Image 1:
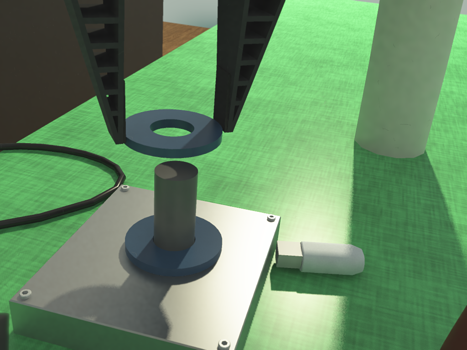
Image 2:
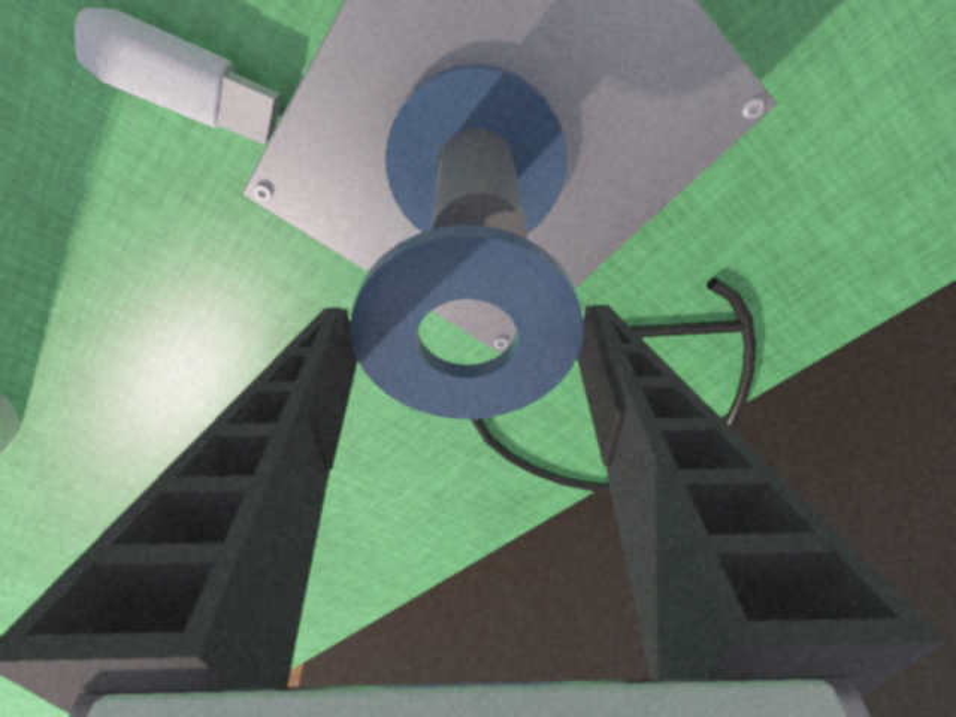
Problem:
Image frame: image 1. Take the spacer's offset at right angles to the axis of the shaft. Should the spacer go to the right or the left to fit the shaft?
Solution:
It should go to the right.

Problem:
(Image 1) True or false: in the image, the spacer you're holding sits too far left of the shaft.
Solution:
True

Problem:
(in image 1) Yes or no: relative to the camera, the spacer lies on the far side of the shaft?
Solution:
Yes

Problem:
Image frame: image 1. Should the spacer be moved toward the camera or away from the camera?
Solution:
toward the camera
